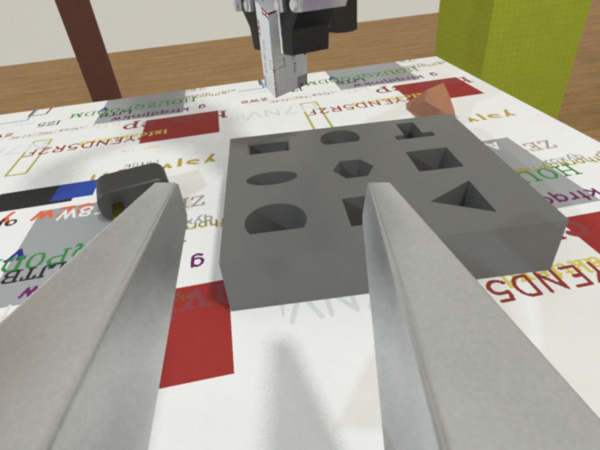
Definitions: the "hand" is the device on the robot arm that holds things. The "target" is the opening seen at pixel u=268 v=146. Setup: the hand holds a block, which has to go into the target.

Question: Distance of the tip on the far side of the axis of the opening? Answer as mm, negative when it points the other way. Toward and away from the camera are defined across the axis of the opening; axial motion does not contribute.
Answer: 17.6
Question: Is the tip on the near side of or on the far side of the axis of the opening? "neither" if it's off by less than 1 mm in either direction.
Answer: far side
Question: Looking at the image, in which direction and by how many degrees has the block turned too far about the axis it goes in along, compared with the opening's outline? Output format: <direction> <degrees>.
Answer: counterclockwise 26
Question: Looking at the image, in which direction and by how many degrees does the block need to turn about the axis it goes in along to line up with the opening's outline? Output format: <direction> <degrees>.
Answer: clockwise 26
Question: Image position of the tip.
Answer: [286, 85]
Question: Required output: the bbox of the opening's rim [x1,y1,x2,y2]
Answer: [249, 139, 289, 154]
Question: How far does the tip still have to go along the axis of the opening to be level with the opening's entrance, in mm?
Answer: 30.6 mm
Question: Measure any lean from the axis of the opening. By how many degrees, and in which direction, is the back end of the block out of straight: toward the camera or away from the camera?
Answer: 21°, toward the camera
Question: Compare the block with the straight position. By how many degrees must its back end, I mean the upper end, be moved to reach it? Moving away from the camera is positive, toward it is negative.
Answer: +21°
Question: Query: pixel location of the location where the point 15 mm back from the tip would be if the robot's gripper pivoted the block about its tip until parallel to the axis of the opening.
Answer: [283, 59]
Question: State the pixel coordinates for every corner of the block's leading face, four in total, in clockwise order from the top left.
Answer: [265, 86], [295, 73], [307, 84], [275, 98]
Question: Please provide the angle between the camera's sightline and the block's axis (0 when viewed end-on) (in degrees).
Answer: 52 degrees
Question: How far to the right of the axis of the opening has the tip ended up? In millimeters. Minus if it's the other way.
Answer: 14.8
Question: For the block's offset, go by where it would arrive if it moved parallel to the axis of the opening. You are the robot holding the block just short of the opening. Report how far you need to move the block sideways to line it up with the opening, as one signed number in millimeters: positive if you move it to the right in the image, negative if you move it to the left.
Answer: -14.8 mm
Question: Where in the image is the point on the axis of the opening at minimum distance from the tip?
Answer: [262, 97]
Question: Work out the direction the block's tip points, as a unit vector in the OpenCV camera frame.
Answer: [0.03, 0.55, 0.83]
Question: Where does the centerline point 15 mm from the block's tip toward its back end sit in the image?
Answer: [284, 64]
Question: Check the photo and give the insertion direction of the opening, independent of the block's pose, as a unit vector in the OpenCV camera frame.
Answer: [0.08, 0.81, 0.58]
